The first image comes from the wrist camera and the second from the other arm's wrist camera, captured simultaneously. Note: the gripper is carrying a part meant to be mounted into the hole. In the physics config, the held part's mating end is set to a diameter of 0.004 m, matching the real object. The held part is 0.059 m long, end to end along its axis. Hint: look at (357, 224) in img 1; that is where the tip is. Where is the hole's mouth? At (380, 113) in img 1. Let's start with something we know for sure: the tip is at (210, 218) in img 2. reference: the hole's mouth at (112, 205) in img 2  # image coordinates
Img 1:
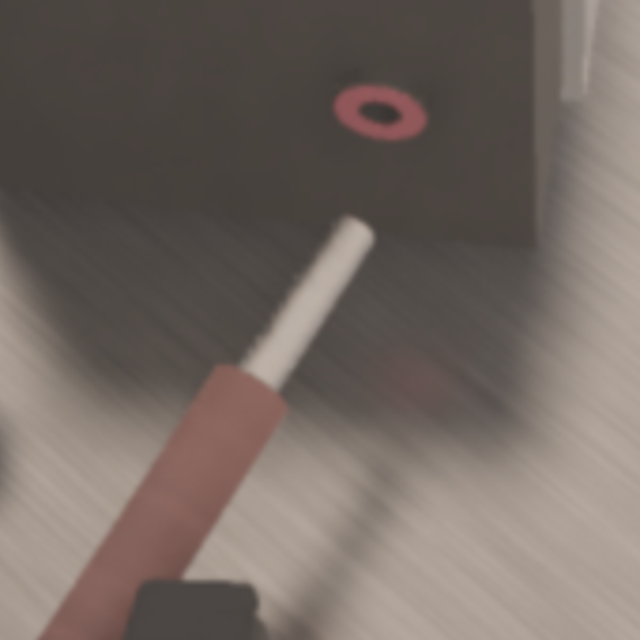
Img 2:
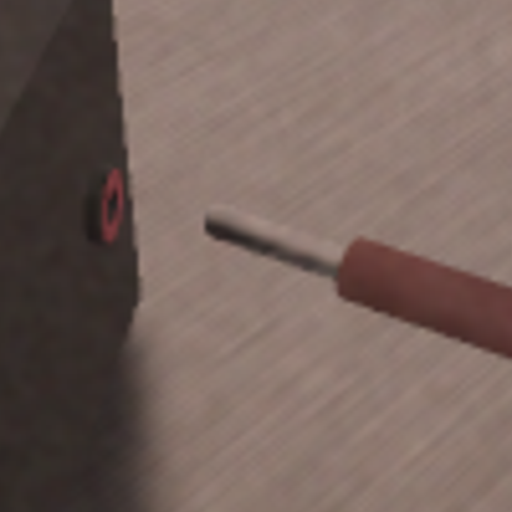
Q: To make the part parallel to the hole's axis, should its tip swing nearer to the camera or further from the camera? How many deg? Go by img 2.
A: Nearer, 15 deg
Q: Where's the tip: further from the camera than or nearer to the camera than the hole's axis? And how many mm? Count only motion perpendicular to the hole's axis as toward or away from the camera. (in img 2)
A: Further, 0.4 mm
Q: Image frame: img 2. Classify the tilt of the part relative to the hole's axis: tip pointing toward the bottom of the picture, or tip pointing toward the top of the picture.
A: Up
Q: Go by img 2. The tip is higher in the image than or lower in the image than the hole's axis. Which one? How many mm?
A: Lower, 0.5 mm
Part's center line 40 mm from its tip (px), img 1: (105, 616)
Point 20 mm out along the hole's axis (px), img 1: (339, 304)
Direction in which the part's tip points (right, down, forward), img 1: [0.47, -0.73, 0.50]
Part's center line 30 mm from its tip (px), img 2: (451, 302)
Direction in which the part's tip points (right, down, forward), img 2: [-0.85, -0.26, 0.45]
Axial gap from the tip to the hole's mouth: 11.6 mm
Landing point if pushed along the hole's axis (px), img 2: (112, 209)
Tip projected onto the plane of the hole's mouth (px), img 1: (380, 116)
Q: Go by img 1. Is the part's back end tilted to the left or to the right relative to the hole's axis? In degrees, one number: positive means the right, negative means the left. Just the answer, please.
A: -19
